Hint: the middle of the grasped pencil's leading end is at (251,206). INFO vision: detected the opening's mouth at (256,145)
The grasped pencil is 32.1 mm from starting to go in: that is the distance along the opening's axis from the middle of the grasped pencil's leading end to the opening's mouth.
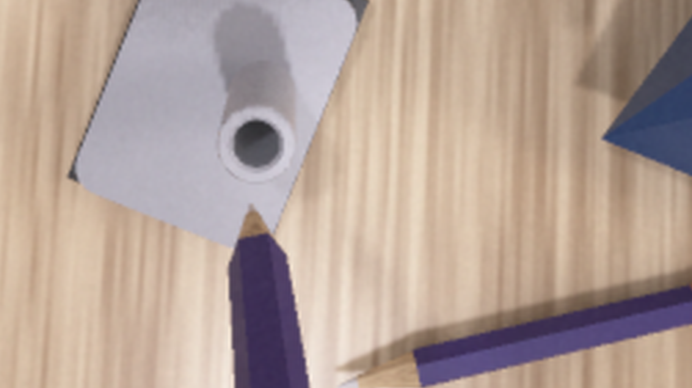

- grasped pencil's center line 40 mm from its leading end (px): (267,350)
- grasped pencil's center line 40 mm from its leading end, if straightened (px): (235,336)
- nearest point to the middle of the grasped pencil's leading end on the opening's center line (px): (247,212)
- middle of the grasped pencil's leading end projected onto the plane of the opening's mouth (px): (259,140)

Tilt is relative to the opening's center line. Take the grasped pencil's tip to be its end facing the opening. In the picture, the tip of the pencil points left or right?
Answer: left

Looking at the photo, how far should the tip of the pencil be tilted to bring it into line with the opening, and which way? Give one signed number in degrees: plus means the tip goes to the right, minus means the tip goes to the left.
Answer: 6°

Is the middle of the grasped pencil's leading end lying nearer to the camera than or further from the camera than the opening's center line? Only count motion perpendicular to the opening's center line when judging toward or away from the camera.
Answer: nearer

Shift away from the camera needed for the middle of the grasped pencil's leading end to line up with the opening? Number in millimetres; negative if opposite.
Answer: 1

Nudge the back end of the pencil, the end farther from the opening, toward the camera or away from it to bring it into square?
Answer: Toward the camera

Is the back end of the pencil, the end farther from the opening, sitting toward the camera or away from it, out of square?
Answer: Away from it
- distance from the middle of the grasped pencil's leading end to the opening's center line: 1 mm
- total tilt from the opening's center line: 6°
